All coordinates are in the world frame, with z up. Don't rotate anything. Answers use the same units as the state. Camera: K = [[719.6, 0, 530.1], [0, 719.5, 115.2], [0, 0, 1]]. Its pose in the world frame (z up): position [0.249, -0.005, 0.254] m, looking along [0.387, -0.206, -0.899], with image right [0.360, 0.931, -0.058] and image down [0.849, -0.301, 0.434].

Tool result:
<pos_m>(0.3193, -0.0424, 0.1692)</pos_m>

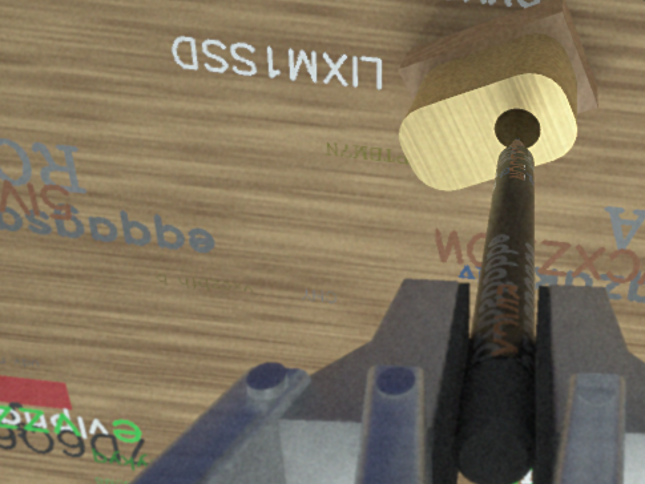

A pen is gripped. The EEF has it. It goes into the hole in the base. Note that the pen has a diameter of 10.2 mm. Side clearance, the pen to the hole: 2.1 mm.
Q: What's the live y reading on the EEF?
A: -0.0424 m
